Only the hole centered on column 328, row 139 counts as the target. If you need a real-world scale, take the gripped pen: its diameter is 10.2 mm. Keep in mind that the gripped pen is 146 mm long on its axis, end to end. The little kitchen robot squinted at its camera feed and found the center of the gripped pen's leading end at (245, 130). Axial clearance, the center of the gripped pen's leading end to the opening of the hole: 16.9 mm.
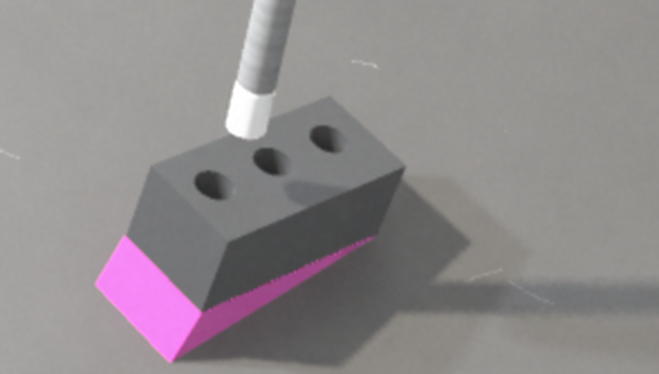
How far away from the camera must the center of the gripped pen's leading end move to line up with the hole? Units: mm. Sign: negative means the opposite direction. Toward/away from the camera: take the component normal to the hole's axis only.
31.3

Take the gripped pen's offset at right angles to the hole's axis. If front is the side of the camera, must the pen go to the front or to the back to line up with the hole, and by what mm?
To the back, 31.3 mm.

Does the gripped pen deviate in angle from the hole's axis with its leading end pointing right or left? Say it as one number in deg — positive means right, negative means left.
6.7

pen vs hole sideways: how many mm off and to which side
21.2 mm, left

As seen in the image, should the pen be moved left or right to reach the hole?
Right

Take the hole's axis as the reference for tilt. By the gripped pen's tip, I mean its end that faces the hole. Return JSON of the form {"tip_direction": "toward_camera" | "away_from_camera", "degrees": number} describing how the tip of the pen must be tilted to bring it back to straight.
{"tip_direction": "away_from_camera", "degrees": 4.3}
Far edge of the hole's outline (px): (333, 127)
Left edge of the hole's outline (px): (309, 131)
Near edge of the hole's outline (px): (324, 151)
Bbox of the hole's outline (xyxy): [309, 125, 348, 153]
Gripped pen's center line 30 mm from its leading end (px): (267, 33)
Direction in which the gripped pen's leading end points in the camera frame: [-0.15, 0.84, 0.52]
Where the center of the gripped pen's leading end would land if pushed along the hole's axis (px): (228, 177)
